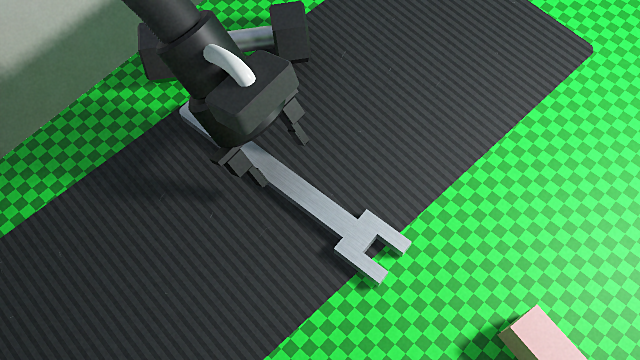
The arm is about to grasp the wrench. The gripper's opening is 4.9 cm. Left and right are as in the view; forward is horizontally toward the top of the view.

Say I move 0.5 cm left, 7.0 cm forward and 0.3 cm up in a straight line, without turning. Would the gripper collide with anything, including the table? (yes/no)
no
